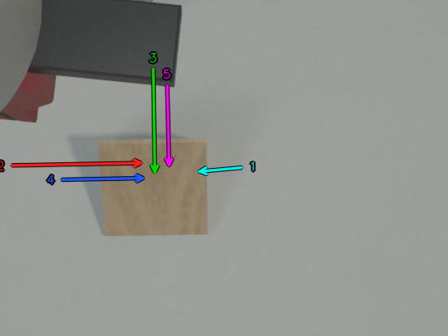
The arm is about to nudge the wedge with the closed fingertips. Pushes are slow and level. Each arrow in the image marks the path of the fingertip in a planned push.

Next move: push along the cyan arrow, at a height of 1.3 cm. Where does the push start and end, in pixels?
From (241, 167) to (199, 171)

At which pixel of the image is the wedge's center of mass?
(155, 176)

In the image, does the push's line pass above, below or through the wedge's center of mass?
Through it

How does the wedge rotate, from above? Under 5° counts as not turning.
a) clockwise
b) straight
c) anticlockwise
b
